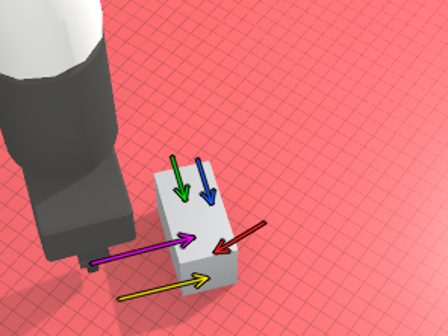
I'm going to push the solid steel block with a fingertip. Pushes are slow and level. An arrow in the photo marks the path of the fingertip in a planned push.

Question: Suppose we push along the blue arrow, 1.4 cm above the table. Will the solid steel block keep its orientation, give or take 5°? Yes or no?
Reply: No

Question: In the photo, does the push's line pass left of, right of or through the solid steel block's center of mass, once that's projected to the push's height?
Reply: Right of it

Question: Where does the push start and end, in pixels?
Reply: From (197, 159) to (211, 203)
